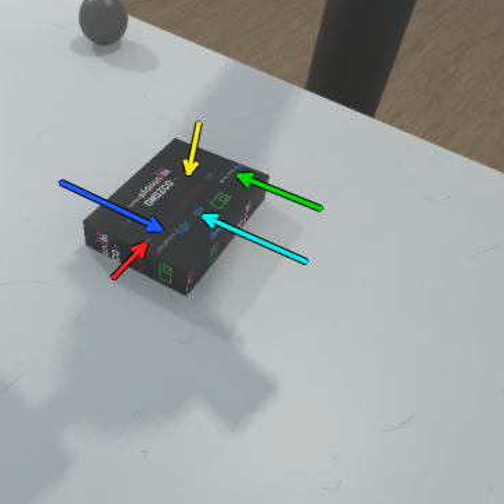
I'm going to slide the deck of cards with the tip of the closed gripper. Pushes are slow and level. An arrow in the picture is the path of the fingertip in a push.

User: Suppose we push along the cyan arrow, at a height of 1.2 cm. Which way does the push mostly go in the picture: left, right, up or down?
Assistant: left

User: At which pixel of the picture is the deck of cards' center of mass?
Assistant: (180, 209)

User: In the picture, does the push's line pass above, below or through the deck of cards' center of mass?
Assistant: Through it

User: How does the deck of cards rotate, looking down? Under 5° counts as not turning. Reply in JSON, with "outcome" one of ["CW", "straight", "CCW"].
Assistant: {"outcome": "straight"}
